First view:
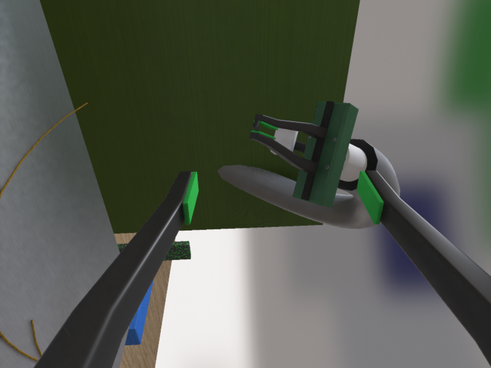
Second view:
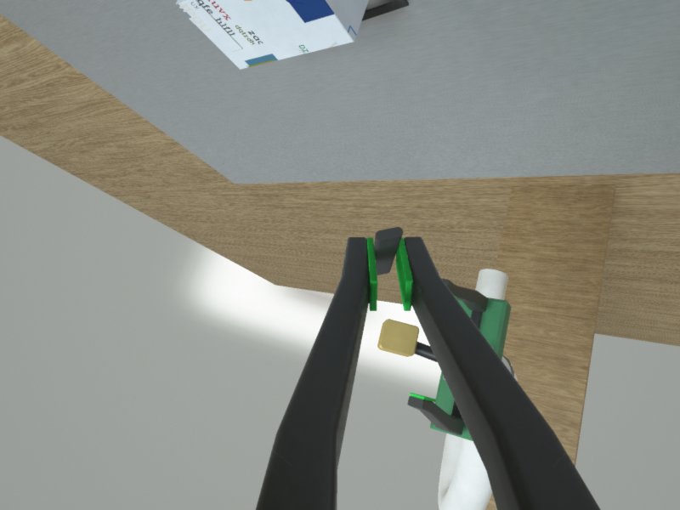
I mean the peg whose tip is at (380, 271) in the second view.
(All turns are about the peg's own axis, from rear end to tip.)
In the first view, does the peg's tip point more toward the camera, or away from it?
Toward
